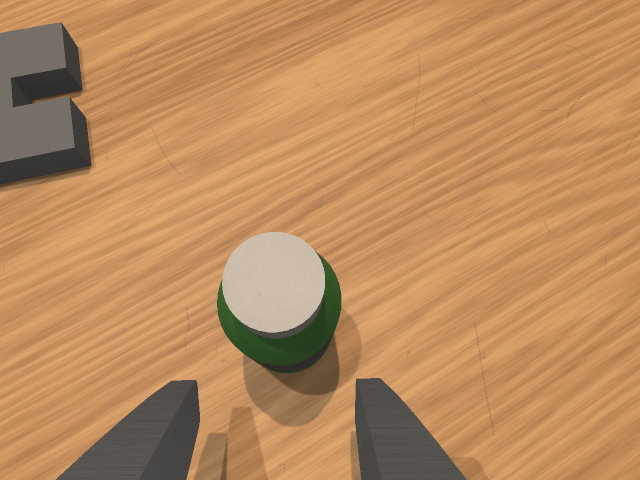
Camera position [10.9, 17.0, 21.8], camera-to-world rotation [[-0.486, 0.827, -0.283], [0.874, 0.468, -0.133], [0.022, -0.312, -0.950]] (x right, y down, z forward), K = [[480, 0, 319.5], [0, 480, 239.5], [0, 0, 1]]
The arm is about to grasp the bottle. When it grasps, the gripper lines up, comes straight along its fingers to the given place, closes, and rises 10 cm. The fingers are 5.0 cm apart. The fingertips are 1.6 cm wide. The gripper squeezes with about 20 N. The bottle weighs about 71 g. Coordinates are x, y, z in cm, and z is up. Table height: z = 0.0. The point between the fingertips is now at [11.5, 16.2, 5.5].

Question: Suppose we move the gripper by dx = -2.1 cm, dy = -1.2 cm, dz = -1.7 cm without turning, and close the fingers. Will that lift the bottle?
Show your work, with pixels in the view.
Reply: Open fingertips: [212, 329] and [347, 328]
Their height above the table: 3.8 cm
Way in: clear.
The fingers overlap it by 3.0 cm from their tips.
Width at the pads: 3.9 cm
Once gripped, the pads press on it head-on.
Weight: about 71 g
Center of mass: [283, 311]
The pads can hold that.
Answer: Yes.

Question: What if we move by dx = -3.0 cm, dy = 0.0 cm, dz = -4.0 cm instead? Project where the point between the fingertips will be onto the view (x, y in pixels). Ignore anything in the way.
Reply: [319, 333]

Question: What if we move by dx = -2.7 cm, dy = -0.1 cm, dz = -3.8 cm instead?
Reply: [313, 337]

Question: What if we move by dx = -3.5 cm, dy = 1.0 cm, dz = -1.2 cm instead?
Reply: [353, 323]

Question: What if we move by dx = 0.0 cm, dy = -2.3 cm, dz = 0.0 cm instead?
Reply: [217, 363]
